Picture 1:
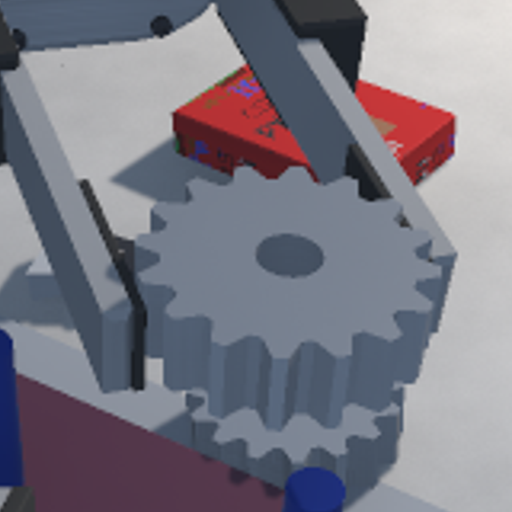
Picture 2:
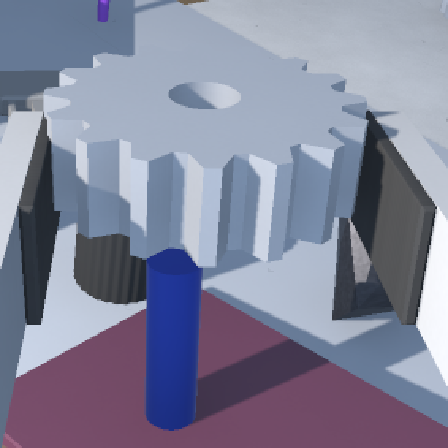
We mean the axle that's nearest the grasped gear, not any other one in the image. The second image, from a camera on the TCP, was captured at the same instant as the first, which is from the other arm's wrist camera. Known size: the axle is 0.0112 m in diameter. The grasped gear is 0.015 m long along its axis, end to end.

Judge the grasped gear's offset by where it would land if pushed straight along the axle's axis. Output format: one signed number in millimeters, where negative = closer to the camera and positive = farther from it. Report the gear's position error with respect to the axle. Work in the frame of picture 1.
13
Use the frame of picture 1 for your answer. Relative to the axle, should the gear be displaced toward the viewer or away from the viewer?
Toward the viewer
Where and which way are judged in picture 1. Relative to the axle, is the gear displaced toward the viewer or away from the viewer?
Away from the viewer
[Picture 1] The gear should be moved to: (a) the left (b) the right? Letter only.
b
